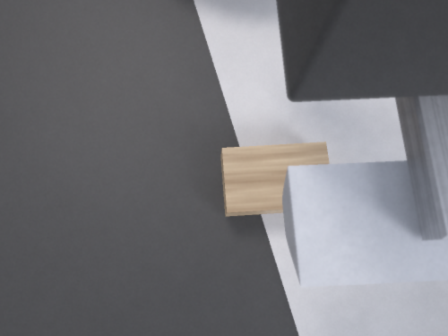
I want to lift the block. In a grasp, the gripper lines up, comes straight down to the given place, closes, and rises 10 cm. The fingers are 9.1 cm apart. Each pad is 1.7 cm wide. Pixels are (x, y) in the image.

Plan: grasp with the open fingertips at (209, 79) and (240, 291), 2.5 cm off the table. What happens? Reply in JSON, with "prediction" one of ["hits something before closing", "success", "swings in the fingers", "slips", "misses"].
{"prediction": "misses"}
